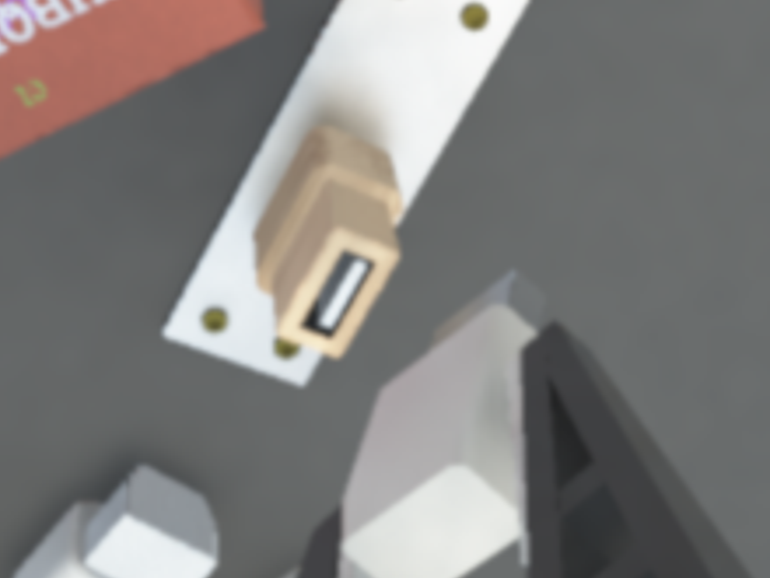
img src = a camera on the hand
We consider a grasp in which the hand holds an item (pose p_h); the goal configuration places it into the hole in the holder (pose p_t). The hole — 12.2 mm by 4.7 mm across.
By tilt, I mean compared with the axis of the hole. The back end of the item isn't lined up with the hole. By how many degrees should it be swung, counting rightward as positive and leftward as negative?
+17.5°

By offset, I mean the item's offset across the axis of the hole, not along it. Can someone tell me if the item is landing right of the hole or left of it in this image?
It's landing right of it.

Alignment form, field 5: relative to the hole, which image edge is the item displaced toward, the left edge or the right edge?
Right edge

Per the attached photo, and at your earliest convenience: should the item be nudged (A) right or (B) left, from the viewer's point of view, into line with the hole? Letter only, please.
B

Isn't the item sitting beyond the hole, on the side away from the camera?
No

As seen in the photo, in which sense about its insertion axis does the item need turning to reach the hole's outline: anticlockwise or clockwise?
anticlockwise
